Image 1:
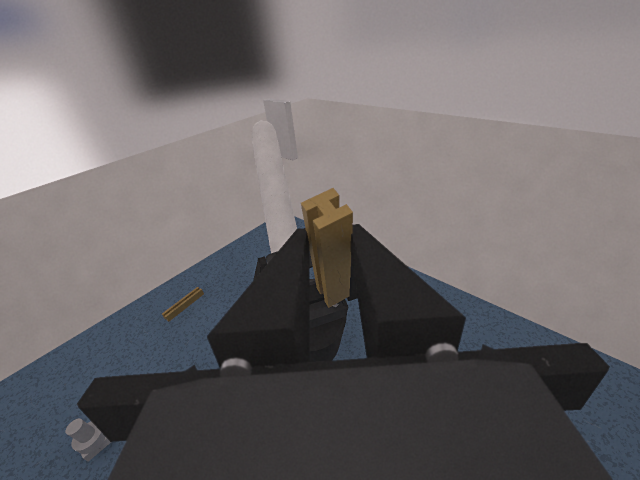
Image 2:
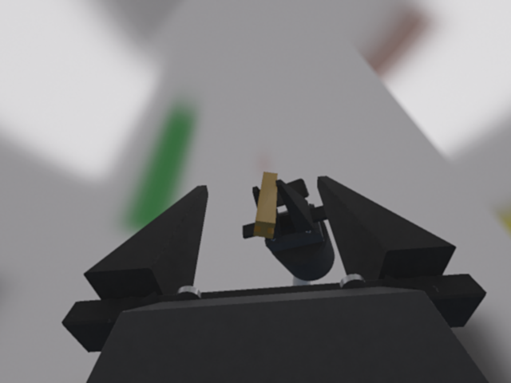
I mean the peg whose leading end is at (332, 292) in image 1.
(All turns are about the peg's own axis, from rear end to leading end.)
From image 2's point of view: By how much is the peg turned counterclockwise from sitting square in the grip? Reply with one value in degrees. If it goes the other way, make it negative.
-27
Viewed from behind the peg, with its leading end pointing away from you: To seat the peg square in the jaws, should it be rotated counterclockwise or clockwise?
clockwise
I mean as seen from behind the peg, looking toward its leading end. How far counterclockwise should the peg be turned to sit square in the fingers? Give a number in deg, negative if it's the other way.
-27
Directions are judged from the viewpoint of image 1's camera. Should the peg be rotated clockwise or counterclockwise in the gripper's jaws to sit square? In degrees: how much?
27° clockwise
